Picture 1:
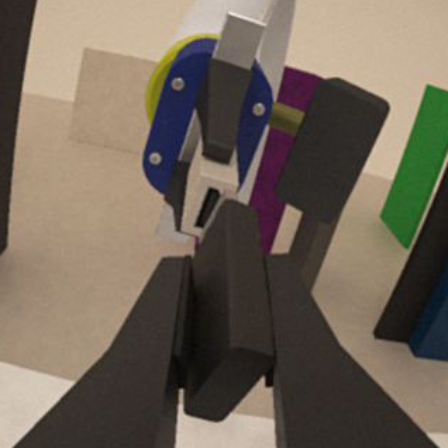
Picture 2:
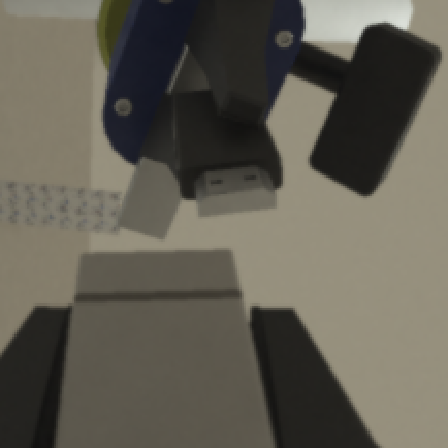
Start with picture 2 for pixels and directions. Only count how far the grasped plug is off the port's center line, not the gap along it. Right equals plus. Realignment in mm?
-14 mm

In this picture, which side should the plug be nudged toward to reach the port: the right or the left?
It should be nudged toward the left.

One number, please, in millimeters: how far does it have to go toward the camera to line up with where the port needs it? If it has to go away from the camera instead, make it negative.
+3 mm

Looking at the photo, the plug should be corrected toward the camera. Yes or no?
Yes

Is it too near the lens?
No
